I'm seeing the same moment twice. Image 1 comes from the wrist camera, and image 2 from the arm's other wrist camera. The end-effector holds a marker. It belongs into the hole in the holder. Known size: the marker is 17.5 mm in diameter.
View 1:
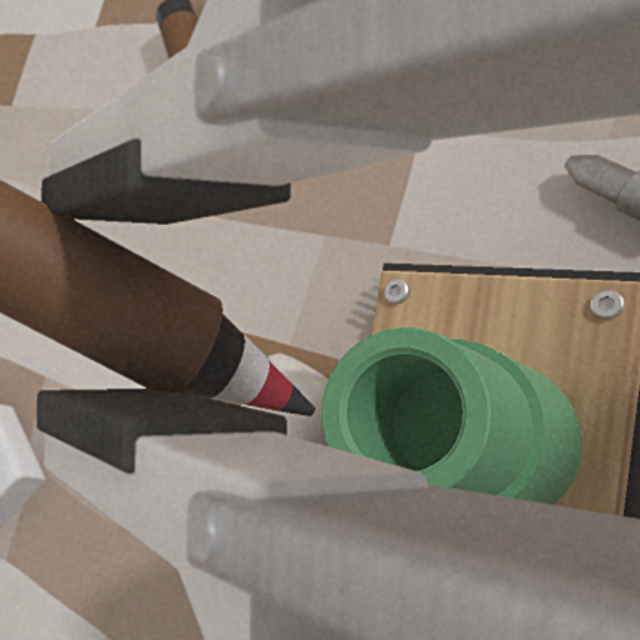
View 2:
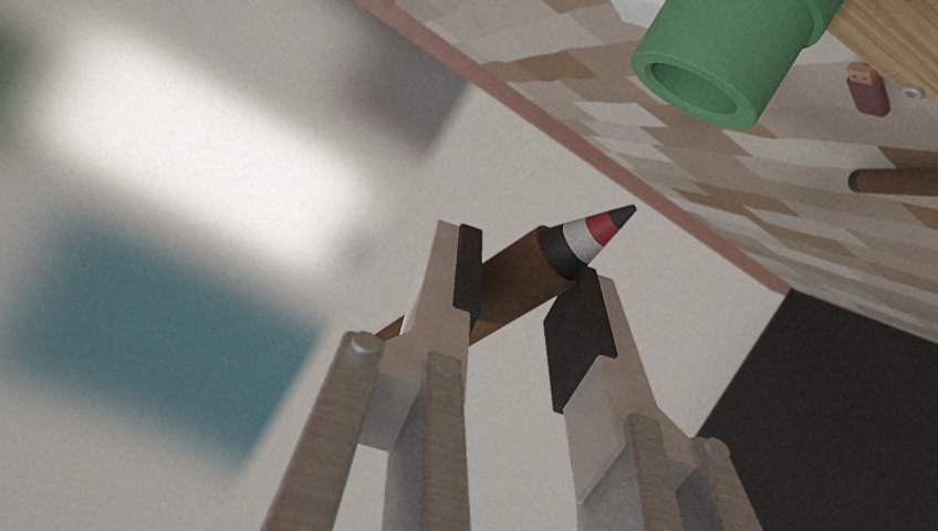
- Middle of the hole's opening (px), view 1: (399, 411)
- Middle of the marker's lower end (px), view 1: (311, 411)
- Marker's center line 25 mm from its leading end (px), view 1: (178, 340)
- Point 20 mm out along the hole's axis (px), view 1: (347, 396)
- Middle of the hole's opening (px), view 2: (690, 92)
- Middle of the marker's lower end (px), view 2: (635, 207)
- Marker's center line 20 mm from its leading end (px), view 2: (566, 249)
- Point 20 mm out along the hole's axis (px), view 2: (643, 168)
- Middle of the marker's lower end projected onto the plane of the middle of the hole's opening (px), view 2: (700, 102)
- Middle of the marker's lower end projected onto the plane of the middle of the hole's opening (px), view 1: (388, 431)
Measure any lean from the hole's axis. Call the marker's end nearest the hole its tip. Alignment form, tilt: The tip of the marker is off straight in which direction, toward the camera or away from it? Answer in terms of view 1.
The tip is off straight by 33° toward the camera.
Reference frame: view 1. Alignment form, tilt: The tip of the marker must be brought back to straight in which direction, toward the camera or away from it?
The tip must be brought back 33° away from the camera.
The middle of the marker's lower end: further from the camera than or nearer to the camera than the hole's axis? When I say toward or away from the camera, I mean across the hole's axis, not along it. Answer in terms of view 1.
Further
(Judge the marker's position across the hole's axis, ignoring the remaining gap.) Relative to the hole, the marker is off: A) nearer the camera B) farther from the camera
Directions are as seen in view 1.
B
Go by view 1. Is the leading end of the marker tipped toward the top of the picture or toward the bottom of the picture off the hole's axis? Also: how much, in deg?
Down, 12°
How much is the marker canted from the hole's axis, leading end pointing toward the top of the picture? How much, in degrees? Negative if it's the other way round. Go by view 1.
-12
